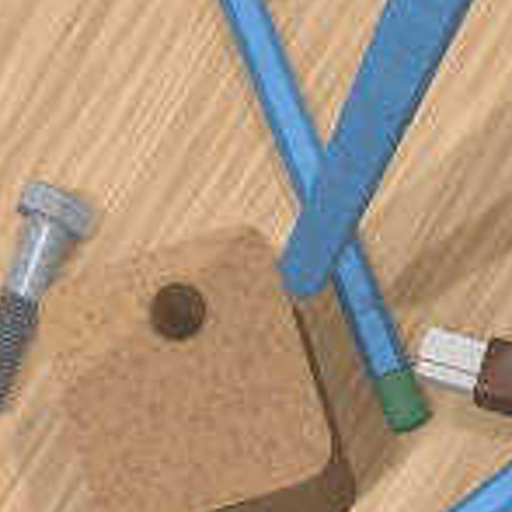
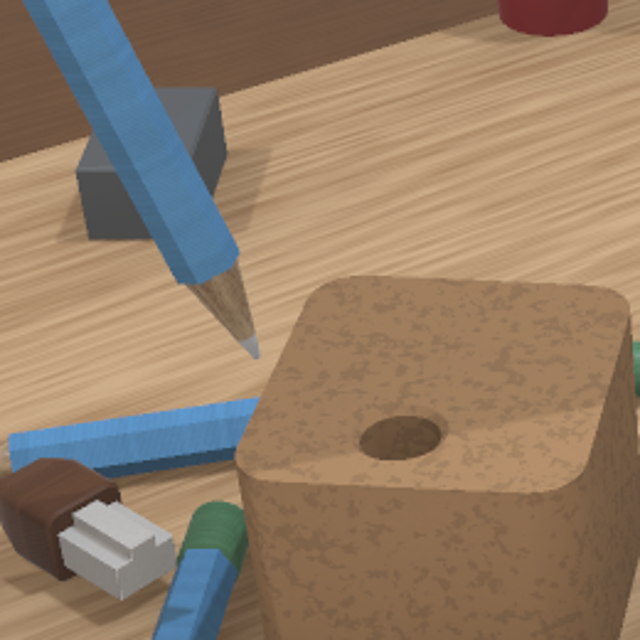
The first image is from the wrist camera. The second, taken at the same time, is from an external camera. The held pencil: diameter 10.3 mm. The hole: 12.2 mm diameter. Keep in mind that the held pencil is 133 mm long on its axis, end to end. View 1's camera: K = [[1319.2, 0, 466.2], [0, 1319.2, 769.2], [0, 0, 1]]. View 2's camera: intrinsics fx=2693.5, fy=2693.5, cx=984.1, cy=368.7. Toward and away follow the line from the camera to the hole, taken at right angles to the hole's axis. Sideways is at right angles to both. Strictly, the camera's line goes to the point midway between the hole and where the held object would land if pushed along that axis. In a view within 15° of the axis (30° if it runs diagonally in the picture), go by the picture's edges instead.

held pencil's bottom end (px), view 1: (289, 306)
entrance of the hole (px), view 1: (176, 309)
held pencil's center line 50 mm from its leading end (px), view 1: (341, 192)
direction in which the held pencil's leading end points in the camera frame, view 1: [-0.31, 0.06, 0.95]
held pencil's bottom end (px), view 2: (257, 357)
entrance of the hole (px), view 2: (399, 432)
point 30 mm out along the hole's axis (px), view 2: (379, 263)
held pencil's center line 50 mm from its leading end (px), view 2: (103, 72)
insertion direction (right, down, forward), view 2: [-0.02, 0.83, 0.56]
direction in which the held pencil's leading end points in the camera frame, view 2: [0.31, 0.82, 0.48]
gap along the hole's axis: 6.1 mm
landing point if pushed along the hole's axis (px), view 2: (262, 390)
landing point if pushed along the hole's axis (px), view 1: (293, 316)
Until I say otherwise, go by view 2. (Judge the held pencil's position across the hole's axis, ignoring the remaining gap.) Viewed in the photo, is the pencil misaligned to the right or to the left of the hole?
Left
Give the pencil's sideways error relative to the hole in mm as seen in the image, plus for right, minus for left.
-19.3 mm
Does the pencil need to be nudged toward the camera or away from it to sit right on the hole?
Toward it
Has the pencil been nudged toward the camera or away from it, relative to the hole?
Away from it
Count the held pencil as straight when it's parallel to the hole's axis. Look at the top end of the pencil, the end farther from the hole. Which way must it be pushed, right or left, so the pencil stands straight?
Right
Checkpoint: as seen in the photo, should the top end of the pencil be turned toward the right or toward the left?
right
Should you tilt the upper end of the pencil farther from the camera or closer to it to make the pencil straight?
closer
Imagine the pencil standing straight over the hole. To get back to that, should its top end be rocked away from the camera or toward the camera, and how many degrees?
Toward the camera, 9.3 degrees.
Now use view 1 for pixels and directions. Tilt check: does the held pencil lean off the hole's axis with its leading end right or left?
left
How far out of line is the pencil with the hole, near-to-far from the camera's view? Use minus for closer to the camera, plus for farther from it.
-14.4 mm
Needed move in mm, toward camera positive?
-14.4 mm
